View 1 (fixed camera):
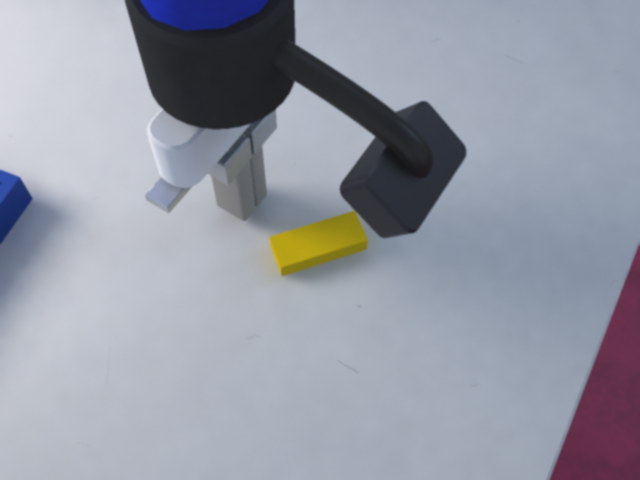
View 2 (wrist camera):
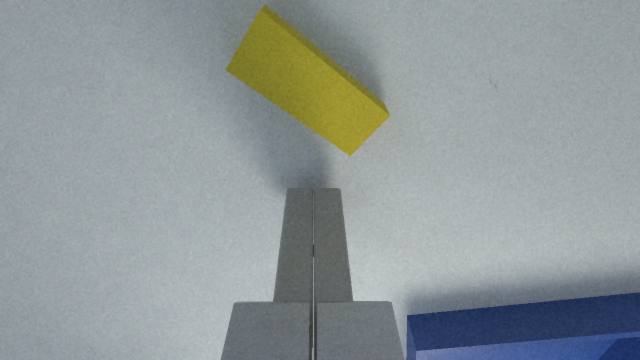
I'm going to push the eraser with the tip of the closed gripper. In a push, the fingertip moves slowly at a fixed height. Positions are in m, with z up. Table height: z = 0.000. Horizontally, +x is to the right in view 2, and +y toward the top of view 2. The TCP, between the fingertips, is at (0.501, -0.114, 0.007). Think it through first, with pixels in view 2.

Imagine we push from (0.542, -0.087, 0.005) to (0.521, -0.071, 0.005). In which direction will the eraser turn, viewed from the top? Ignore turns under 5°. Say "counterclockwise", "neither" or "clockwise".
Center of mass: (312, 88)
Path: (407, 157) to (362, 123)
Looking along the push, its line passes 0.001 m right of the center of mass.
That leaves almost no lever to turn it.
Answer: neither
